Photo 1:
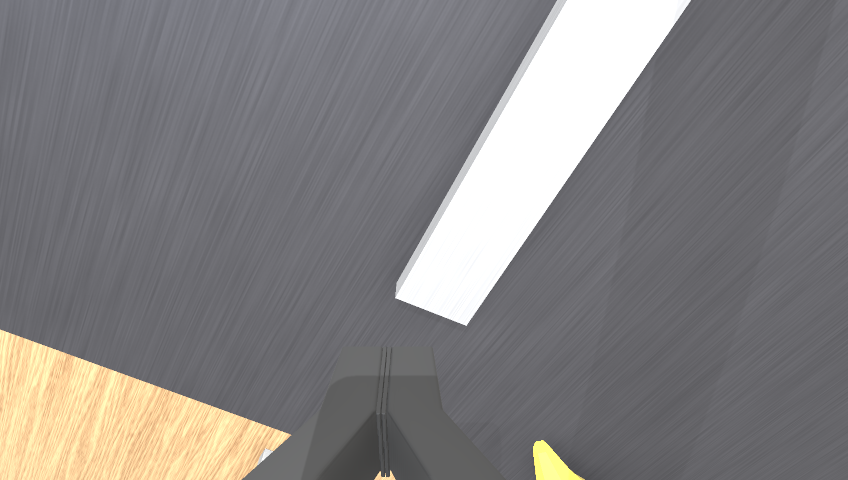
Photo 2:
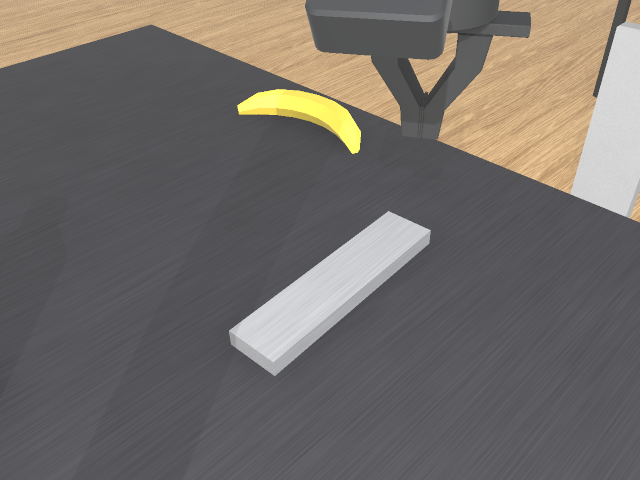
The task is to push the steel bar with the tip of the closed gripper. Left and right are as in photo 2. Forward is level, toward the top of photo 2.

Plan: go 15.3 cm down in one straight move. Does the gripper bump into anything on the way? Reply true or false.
true
